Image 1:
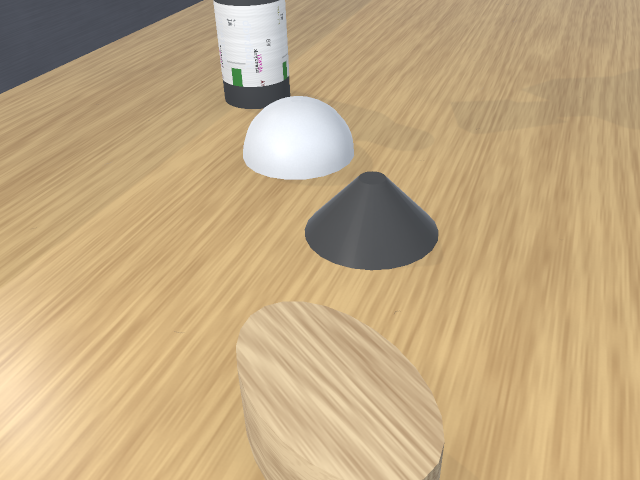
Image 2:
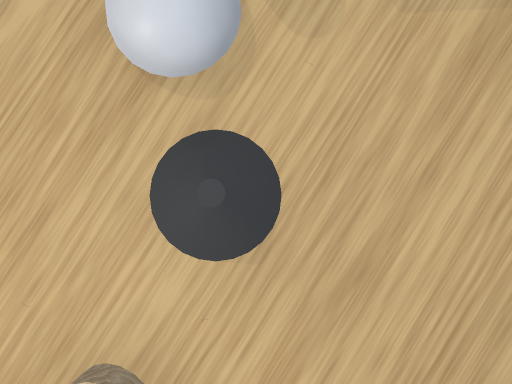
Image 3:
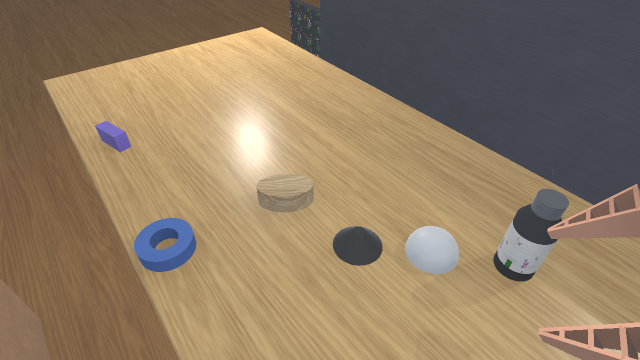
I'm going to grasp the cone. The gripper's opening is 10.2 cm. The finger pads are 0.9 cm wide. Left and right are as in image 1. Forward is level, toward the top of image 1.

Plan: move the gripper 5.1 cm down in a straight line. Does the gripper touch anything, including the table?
No.
